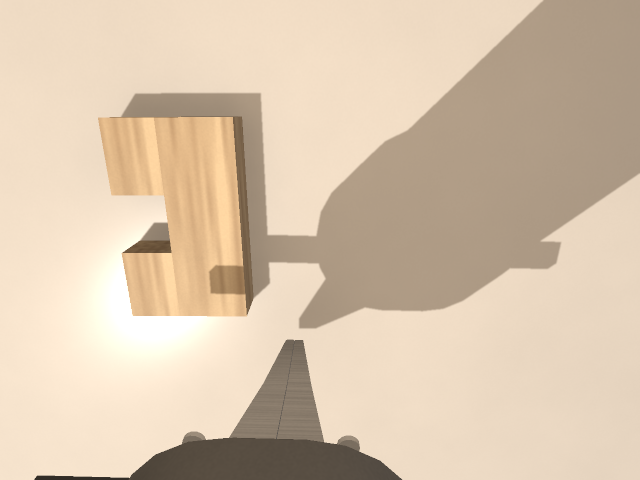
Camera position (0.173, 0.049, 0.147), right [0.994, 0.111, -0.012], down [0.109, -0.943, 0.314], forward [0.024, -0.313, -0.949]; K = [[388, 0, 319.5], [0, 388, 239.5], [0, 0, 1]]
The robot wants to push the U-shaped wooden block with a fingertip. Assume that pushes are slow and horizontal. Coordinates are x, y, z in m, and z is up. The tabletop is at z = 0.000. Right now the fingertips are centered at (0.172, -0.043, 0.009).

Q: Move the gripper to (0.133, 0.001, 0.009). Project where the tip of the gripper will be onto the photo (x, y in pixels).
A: (203, 232)

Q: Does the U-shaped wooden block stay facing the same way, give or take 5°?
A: No
